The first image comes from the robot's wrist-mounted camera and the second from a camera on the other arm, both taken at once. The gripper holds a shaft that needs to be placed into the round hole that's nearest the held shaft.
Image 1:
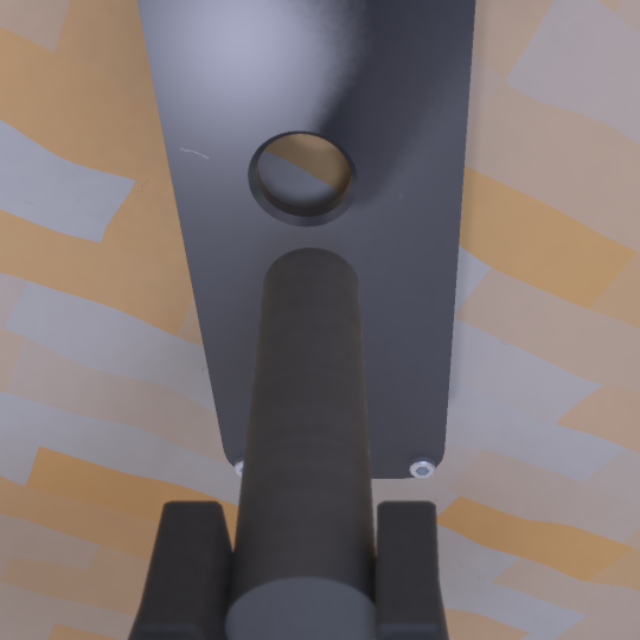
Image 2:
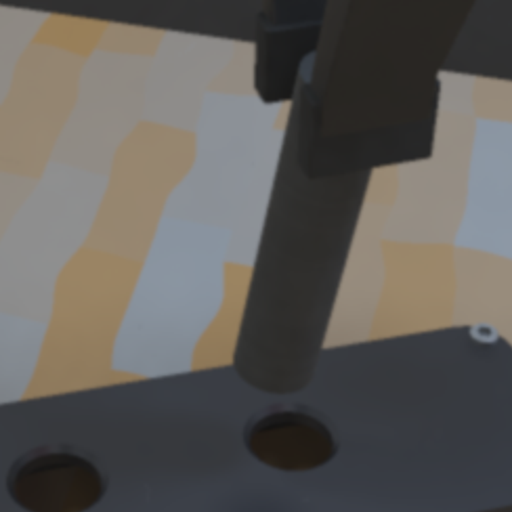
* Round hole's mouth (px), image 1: [303, 180]
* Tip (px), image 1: [311, 289]
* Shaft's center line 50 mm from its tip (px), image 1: [306, 501]
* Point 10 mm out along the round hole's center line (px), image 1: [298, 209]
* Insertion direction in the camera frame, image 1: [0.00, -0.67, 0.75]
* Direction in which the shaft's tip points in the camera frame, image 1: [-0.06, -0.59, 0.81]
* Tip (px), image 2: [273, 364]
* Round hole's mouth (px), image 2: [291, 436]
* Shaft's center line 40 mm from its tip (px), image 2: [314, 208]
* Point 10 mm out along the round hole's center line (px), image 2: [295, 402]
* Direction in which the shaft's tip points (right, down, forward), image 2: [-0.17, 0.68, 0.71]
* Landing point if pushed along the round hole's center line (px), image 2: [265, 451]
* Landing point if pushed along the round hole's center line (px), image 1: [320, 211]

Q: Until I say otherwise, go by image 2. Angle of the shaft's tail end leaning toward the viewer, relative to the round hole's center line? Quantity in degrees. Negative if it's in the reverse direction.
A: 1

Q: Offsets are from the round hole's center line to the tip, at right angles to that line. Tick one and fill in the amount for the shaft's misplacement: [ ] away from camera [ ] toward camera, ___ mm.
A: Toward camera, 5.3 mm

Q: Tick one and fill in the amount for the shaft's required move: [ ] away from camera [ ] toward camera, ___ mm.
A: Away from camera, 5.3 mm

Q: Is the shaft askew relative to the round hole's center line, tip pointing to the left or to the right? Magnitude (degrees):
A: Left, 7°

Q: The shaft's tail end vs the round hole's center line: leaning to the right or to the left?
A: Right
